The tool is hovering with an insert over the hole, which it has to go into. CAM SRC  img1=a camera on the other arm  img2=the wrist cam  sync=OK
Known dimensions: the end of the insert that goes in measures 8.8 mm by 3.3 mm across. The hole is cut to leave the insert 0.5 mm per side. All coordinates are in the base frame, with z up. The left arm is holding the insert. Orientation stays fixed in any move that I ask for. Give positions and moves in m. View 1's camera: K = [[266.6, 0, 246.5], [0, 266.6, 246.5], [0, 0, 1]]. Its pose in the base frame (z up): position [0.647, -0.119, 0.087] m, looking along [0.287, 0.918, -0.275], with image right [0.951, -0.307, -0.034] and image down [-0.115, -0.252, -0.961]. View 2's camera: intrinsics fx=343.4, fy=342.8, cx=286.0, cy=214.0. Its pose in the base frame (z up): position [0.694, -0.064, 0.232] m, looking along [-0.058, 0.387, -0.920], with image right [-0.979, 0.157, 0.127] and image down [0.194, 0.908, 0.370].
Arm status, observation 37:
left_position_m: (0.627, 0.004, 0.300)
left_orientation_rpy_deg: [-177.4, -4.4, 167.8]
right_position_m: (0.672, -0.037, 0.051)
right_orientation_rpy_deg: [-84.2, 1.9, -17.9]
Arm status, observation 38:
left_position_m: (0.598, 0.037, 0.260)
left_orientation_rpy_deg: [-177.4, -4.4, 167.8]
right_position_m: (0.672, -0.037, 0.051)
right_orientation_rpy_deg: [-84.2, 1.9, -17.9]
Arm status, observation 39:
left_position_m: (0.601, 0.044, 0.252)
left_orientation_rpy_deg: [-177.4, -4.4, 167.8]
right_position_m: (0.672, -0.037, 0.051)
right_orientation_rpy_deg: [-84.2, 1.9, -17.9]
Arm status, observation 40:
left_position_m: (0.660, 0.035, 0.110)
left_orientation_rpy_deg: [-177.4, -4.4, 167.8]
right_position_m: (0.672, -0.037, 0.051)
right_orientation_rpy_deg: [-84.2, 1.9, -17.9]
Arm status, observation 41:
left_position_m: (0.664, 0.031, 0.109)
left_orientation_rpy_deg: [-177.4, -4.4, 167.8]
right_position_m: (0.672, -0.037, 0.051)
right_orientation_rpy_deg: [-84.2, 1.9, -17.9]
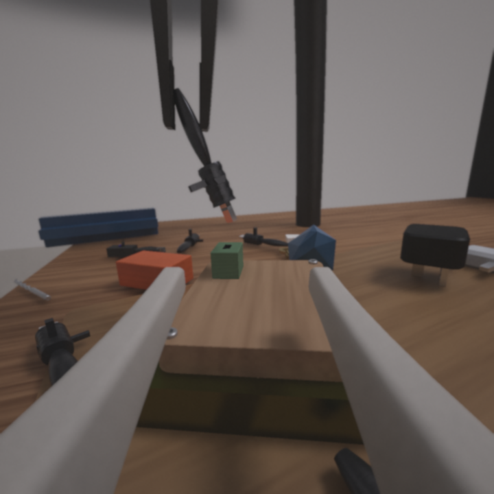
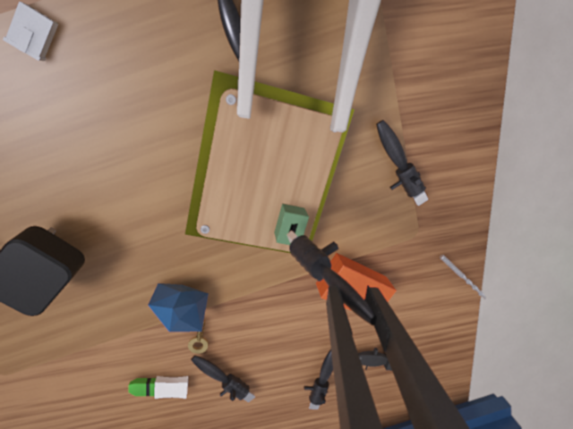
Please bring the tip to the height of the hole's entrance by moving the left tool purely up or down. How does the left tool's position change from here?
(0.000, 0.000, -0.015)

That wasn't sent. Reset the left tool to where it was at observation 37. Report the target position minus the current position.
(-0.037, -0.027, 0.191)
